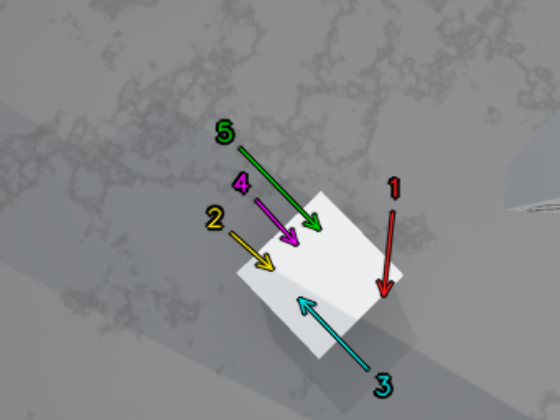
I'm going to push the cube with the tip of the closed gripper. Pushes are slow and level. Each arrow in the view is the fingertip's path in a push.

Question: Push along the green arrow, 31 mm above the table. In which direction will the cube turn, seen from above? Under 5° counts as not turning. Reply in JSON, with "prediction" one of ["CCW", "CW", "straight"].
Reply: {"prediction": "CW"}
